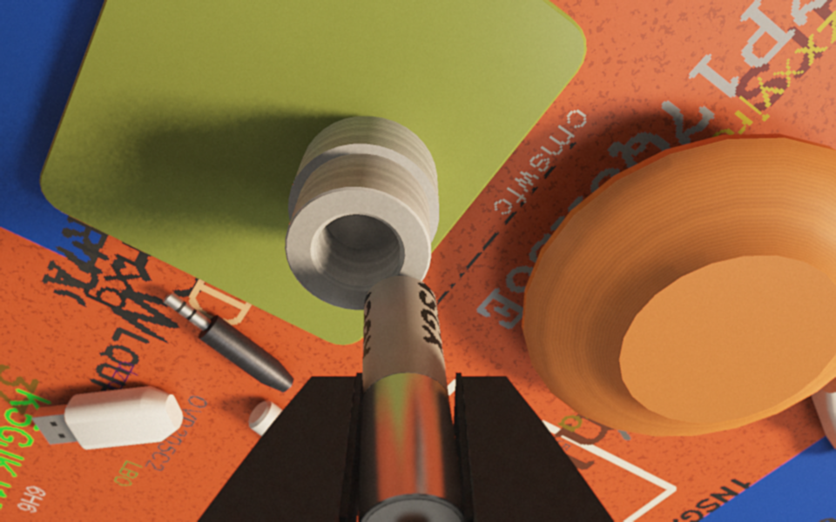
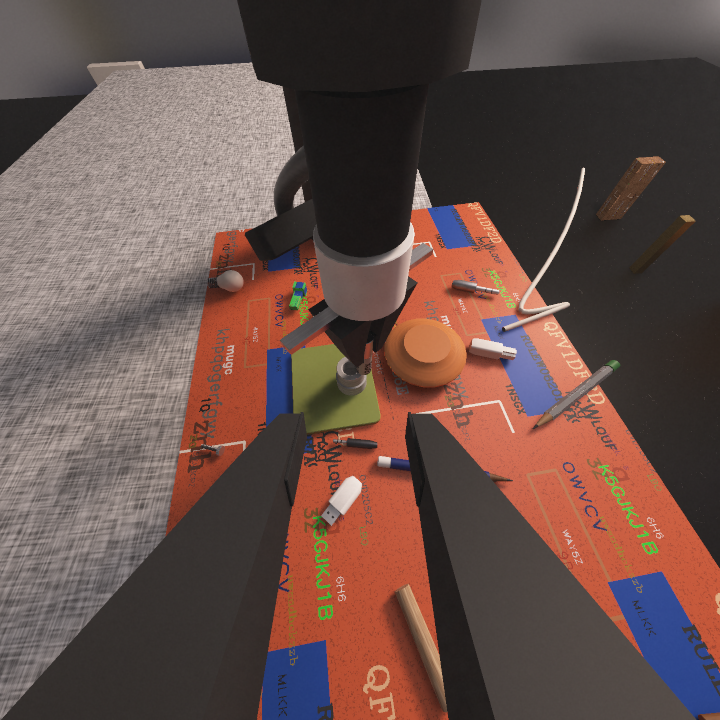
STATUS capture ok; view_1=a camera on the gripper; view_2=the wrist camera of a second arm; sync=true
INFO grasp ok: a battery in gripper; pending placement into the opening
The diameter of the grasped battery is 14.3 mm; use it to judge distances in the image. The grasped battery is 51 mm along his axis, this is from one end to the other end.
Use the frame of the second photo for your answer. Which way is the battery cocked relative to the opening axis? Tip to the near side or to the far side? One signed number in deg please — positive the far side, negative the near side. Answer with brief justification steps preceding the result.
Tip at (363, 369)
20 mm back along its center line: (364, 357)
If it were straight, that would be at (363, 358)
The difference has a component of 0.9 px to the far side
At about 0.92 px/mm, that's 0.9 / 0.92 = 1.0 mm
Its tail end leans asin(1.0 / 20) = 3° that way, so its tip points to the near side
Final answer: -3

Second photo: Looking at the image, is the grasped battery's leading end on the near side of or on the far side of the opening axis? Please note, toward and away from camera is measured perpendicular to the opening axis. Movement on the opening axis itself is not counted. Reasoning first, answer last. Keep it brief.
The second photo: tip at (363, 369), opening at (350, 367)
The first photo: tip at (400, 304), opening at (357, 253)
Let g be the gap along the axis, d the offset away from the second photo's camera, and s the offset to the right in the second photo
s ≈ 13.1 mm
In the second photo it looks -2.8 mm out along the axis: 0.5 g + 0.86 d - 0.04 s = -2.8
In the first photo it looks 8.7 mm out along the axis: 0.54 g - 0.74 d + 0.41 s = 8.7
Solving: g = 1.4 mm, d = -3.5 mm
Final answer: Near side

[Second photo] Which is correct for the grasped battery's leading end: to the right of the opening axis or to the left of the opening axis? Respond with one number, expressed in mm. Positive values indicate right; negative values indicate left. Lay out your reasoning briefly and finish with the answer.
Tip at (363, 369), opening at (350, 367)
Gap along the axis ≈ 1.5 mm
Pushed straight in, it lands at (363, 369)
Its miss has a component of 13.3 px right
Scale that way ≈ 1.01 px/mm
Offset = 13.3 / 1.01 = 13.2 mm
Final answer: 13.2

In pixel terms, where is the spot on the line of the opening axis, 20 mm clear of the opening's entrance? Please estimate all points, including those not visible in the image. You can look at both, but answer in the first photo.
(348, 319)

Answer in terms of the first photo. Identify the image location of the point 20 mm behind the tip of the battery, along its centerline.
(403, 373)

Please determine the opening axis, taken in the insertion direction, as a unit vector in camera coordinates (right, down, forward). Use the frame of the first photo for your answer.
[0.00, -0.54, 0.84]

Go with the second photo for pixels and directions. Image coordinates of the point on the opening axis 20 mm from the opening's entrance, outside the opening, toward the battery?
(349, 356)

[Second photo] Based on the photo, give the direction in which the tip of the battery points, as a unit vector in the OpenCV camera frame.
[-0.01, 0.56, 0.83]

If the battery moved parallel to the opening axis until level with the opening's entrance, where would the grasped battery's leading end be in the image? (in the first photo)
(400, 300)

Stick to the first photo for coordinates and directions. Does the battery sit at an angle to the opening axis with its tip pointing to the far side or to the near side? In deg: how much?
1 deg to the far side
